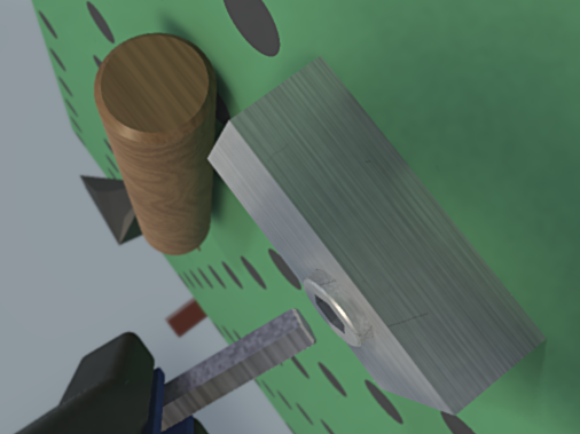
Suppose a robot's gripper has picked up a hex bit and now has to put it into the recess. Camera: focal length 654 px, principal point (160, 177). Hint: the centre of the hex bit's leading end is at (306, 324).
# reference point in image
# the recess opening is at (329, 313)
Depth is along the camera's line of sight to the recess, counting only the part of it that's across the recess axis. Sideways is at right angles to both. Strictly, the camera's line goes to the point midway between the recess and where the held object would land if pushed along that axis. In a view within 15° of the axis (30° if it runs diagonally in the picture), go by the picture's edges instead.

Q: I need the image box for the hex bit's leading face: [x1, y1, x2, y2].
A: [295, 309, 316, 340]

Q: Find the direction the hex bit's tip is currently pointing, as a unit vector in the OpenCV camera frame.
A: [0.81, -0.55, -0.19]

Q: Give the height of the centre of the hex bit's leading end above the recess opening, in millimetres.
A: 4.5

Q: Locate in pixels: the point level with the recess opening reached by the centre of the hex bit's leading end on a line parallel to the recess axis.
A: (325, 309)

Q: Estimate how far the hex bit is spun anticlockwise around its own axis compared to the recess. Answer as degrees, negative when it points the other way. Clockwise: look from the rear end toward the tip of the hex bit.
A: -17

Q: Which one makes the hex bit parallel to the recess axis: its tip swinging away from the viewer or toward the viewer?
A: away

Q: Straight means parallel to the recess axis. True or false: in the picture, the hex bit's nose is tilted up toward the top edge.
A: False
